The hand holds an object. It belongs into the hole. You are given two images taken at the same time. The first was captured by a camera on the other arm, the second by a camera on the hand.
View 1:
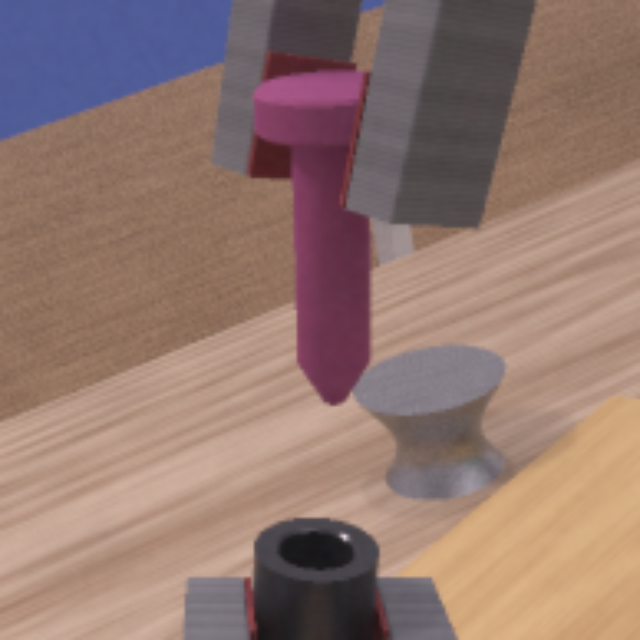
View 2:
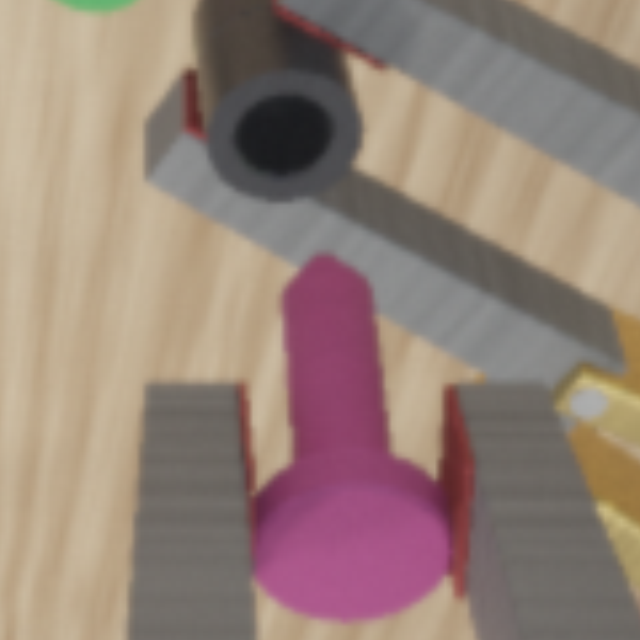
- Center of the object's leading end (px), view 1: [334, 400]
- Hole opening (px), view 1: [316, 548]
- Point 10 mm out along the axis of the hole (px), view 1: [320, 485]
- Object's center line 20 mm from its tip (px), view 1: [332, 252]
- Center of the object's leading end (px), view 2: [323, 263]
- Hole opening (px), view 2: [284, 137]
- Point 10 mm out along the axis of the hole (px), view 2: [294, 190]
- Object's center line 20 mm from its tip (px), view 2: [336, 399]
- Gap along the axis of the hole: 0.0231 m
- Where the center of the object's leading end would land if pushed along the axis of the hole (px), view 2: [299, 135]
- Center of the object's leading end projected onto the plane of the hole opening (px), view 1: [325, 552]
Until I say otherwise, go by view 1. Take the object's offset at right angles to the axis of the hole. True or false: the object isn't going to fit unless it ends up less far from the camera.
False
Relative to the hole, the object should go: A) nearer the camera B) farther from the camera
B
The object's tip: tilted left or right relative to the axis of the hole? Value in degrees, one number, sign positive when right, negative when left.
4
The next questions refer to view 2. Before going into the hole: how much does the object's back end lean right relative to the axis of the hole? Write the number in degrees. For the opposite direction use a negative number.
-3
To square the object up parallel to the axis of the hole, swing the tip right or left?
Left
